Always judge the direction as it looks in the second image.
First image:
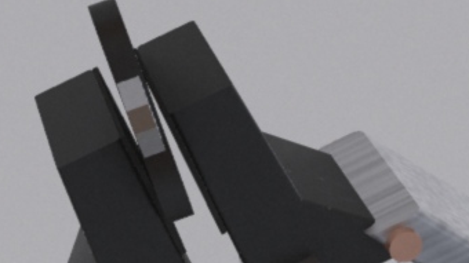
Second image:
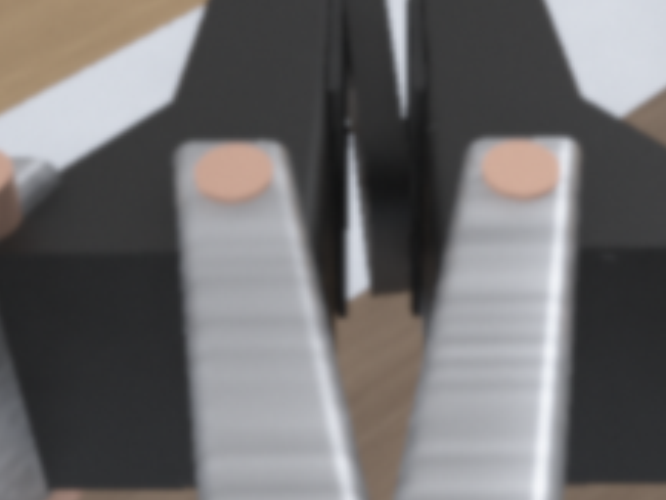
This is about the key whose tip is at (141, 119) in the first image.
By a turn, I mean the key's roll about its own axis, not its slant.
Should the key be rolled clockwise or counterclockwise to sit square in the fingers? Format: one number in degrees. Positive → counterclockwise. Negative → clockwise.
-6
